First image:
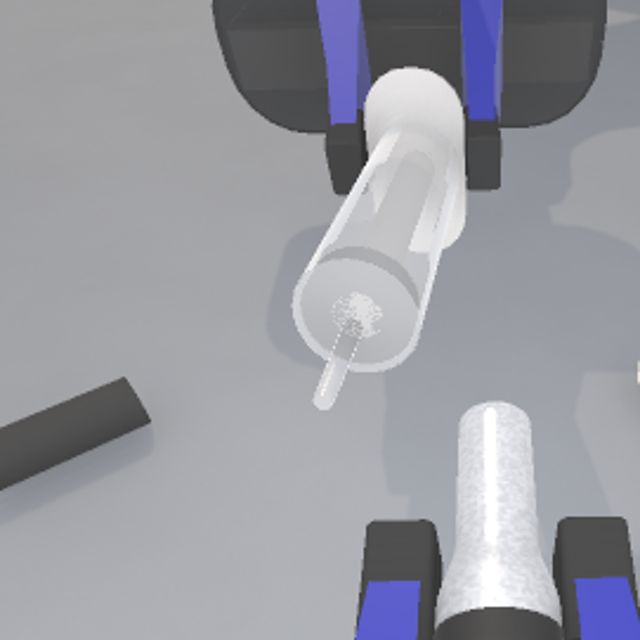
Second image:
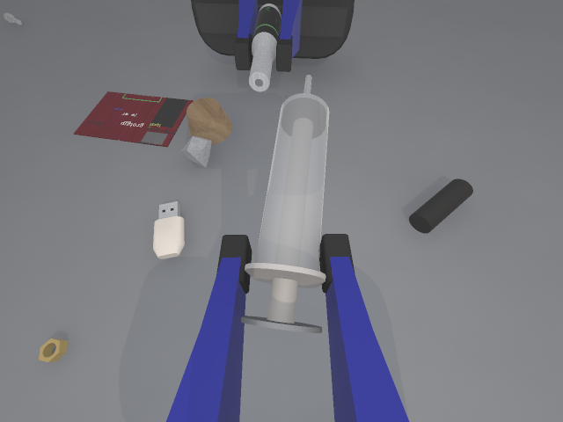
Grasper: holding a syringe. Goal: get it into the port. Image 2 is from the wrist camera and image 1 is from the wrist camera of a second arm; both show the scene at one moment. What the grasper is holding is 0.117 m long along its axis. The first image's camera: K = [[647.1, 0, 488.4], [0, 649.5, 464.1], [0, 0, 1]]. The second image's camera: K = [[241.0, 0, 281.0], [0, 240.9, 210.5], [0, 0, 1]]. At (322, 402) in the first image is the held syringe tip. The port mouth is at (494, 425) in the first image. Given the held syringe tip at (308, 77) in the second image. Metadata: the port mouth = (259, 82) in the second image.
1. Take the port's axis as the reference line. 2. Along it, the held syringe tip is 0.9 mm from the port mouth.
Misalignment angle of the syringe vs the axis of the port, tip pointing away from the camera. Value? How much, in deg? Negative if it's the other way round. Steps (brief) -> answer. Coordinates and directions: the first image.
Tip at (322, 402)
50 mm back along its center line: (382, 255)
If it were straight, that would be at (361, 229)
The difference has a component of 21.7 px away from the camera
At about 4.36 px/mm, that's 21.7 / 4.36 = 5.0 mm
Its rear end leans asin(5.0 / 50) = 6° that way, so its tip points toward the camera
Answer: -6
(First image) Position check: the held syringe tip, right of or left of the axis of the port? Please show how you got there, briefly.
Tip at (322, 402), port at (494, 425)
Gap along the axis ≈ 0.9 mm
Pushed straight in, it lands at (321, 407)
Its miss has a component of 173.9 px left
Scale that way ≈ 6.51 px/mm
Offset = 173.9 / 6.51 = 26.7 mm
Answer: left
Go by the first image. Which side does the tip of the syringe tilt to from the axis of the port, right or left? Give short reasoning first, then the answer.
Tip at (322, 402)
50 mm back along its center line: (382, 255)
If it were straight, that would be at (361, 229)
The difference has a component of 21.8 px right
At about 4.94 px/mm, that's 21.8 / 4.94 = 4.4 mm
Its rear end leans asin(4.4 / 50) = 5° that way, so its tip points left
Answer: left
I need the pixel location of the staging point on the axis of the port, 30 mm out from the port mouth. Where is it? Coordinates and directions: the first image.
(492, 309)
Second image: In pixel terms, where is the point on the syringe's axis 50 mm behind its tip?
(299, 158)
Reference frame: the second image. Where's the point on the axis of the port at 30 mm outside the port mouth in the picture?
(252, 121)
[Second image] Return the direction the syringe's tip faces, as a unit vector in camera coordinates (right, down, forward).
[0.13, -0.92, 0.37]
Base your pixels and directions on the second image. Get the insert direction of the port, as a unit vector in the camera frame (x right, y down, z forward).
[0.06, -0.88, 0.48]
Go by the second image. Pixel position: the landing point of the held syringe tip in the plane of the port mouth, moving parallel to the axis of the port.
(308, 76)
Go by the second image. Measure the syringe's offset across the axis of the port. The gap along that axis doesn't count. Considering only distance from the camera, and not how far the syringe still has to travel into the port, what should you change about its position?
Move it farther from the camera
